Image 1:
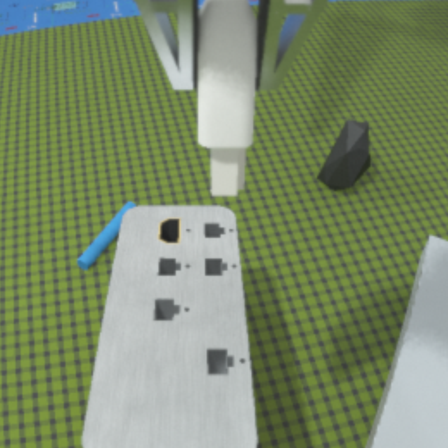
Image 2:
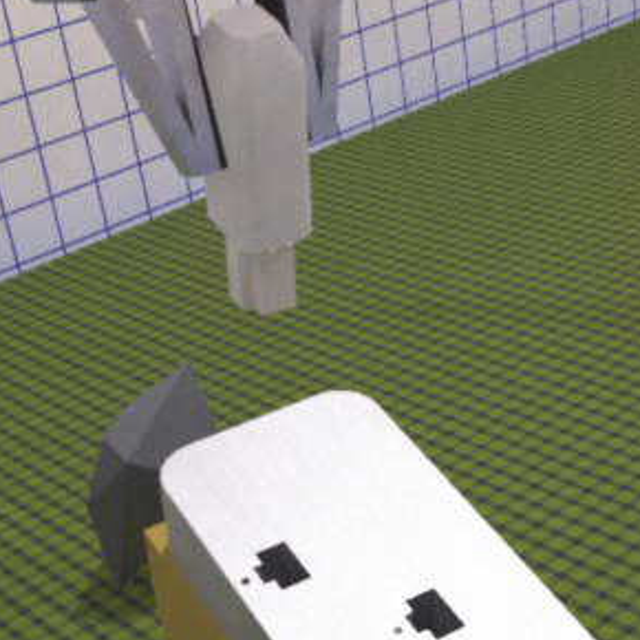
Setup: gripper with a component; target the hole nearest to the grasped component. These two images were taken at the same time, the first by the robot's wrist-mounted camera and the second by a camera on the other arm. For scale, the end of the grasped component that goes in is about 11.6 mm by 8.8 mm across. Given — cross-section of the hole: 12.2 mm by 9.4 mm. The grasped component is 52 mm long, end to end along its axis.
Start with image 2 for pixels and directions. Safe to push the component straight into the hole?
Yes. It's lined up and straight, so guide it straight in.
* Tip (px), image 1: [223, 185]
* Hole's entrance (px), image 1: [217, 361]
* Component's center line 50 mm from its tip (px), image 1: [227, 3]
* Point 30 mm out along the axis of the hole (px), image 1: [219, 295]
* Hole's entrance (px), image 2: [283, 565]
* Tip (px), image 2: [264, 294]
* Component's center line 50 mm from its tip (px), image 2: [246, 35]
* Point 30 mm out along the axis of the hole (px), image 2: [275, 457]
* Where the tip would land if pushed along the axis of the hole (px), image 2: [282, 565]
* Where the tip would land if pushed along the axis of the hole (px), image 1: [217, 361]
